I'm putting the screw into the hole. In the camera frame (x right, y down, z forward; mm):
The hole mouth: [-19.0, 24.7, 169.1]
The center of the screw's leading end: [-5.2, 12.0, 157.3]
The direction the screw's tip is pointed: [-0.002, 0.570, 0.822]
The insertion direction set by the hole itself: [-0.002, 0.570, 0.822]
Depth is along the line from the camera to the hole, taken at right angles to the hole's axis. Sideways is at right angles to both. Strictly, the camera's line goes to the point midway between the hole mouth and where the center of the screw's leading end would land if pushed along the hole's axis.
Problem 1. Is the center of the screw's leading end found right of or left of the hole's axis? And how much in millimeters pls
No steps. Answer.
Right, 14 mm

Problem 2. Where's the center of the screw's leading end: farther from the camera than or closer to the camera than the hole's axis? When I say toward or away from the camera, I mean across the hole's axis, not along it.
Farther

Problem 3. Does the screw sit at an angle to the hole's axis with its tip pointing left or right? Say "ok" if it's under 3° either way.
ok
